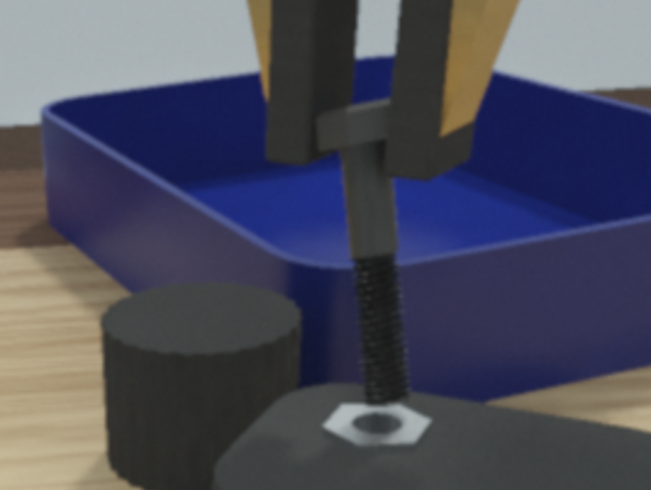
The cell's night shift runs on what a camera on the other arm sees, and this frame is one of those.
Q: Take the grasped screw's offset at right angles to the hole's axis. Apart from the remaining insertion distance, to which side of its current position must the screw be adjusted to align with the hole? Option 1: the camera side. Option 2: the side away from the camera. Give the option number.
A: 1
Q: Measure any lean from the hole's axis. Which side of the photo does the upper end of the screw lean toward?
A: The left.
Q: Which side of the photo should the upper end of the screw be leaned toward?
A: The right.
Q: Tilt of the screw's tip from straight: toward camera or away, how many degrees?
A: Toward, 13°
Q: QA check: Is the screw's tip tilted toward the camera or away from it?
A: The tip is tilted 13° toward the camera.
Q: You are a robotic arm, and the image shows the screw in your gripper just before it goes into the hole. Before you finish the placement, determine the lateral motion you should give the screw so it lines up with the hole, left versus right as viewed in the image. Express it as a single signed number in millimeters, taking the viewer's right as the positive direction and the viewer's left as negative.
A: -1.0 mm
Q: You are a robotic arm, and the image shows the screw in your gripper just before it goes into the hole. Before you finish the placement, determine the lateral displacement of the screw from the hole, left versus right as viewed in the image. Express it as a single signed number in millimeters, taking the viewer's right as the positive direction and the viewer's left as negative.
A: +1.0 mm
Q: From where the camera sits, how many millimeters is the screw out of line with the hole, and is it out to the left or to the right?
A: 1.0 mm, to the right
